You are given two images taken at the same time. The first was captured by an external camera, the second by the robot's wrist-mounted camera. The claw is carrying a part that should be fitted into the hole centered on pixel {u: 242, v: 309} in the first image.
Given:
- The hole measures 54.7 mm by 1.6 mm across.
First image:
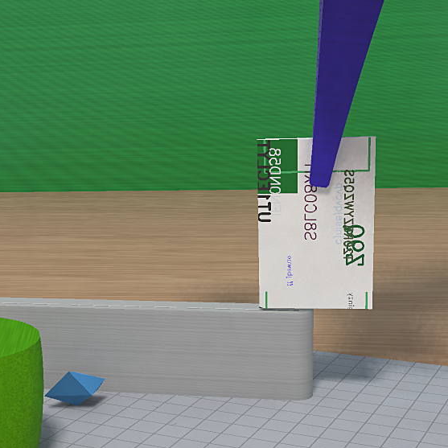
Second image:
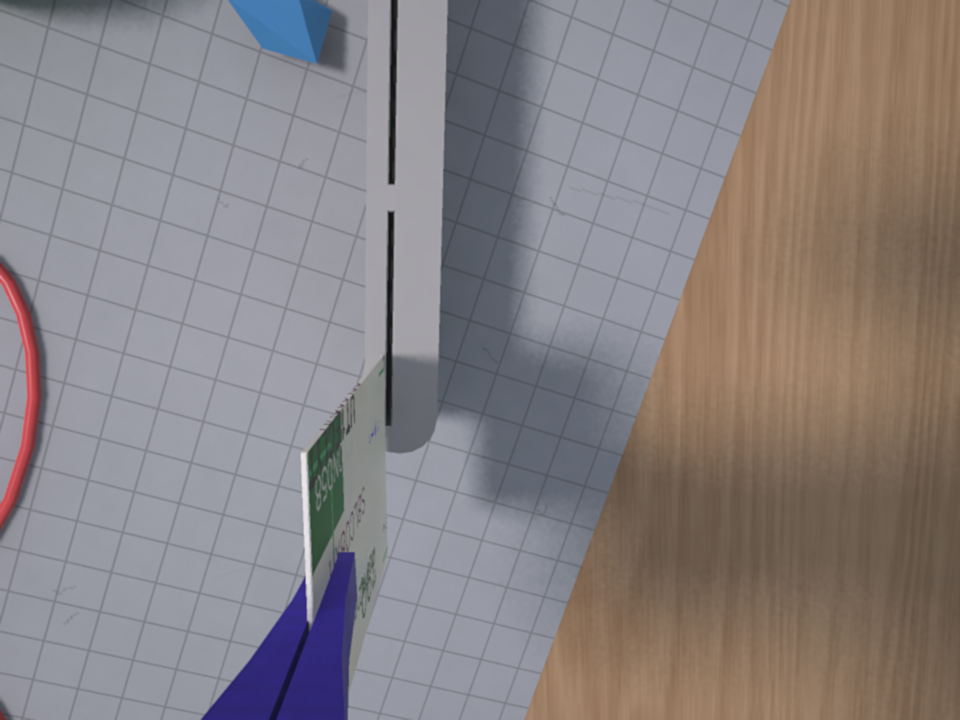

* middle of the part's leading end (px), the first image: [315, 308]
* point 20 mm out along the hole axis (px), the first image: [242, 270]
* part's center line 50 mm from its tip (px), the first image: [315, 211]
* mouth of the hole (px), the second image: [389, 321]
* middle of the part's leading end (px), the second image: [383, 458]
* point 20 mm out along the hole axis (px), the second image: [391, 332]
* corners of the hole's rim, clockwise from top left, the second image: [388, 214], [394, 214], [391, 423], [385, 423]
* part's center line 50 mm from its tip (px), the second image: [351, 534]
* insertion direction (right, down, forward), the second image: [-0.14, -0.18, 0.97]
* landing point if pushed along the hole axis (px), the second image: [383, 456]
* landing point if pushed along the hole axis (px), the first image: [315, 311]
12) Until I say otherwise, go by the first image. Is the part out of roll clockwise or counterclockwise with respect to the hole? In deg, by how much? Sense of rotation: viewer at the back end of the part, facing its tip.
counterclockwise, 2.0°
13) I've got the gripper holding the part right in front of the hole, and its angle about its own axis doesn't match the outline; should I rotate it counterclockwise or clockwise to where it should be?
Rotate it 2.0° clockwise.
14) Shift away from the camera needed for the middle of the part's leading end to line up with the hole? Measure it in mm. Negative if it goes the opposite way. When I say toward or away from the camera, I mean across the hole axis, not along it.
2.5
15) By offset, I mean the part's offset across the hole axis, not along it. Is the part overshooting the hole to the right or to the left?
right
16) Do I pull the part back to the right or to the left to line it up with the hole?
left
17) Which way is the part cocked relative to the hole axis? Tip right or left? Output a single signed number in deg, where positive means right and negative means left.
0.6
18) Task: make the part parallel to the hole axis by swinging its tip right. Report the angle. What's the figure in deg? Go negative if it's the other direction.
-0.6
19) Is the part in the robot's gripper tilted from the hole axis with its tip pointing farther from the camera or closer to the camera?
farther
